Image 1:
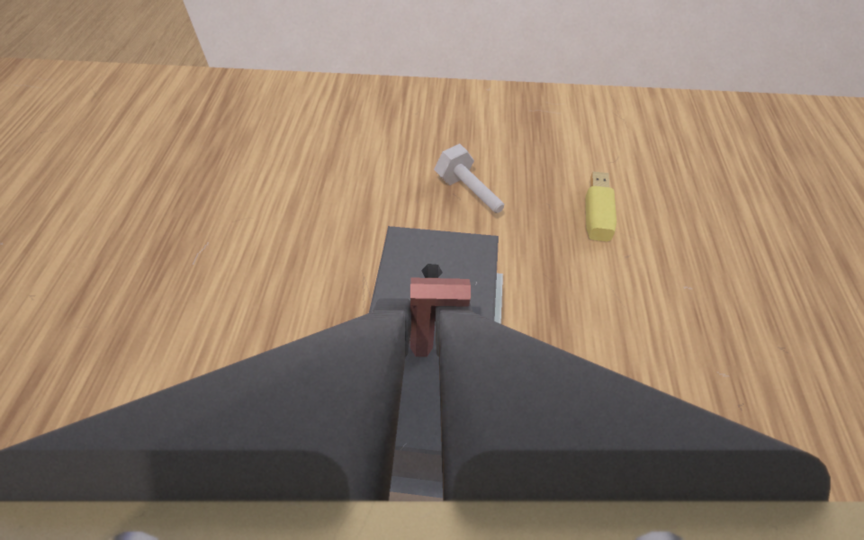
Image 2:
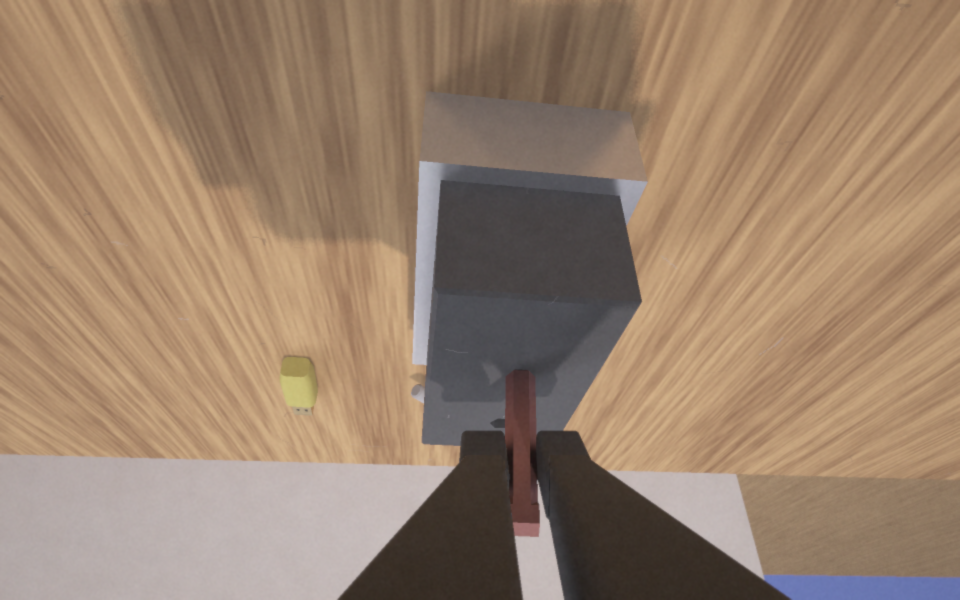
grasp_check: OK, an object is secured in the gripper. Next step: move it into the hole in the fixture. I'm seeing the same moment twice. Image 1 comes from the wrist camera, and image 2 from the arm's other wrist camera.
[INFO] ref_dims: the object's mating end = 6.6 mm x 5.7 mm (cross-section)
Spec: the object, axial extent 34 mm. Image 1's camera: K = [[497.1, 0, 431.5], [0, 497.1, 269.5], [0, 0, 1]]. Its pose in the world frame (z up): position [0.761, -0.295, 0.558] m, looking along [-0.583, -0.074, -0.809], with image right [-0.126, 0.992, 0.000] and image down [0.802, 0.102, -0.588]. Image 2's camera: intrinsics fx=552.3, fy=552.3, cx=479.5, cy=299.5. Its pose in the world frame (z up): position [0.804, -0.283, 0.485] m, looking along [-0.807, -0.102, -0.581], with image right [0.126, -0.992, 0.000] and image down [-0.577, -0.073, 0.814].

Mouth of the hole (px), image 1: [431, 271]
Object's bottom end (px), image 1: [421, 348]
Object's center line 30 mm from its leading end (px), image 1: [424, 293]
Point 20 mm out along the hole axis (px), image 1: [431, 231]
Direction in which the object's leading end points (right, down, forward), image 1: [-0.04, 0.57, 0.82]
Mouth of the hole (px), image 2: [502, 423]
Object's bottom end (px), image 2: [520, 375]
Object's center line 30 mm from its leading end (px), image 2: [521, 512]
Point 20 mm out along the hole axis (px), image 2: [504, 500]
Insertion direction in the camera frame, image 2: [0.00, -0.81, 0.58]
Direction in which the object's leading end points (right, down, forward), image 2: [0.04, -0.80, 0.60]
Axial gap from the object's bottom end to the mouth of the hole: 0 mm
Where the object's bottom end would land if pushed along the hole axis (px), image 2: [520, 374]
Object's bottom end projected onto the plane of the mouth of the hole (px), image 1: [421, 348]
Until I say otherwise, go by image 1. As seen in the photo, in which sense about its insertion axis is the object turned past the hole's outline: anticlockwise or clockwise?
anticlockwise
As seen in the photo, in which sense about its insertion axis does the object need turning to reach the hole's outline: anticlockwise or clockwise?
clockwise
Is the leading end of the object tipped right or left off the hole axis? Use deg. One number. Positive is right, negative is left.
-2
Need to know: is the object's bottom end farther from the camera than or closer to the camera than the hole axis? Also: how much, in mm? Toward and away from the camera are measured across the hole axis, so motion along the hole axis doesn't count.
Closer, 28 mm
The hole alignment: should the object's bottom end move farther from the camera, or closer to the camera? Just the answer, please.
Farther
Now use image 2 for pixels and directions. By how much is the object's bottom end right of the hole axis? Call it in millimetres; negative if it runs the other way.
5
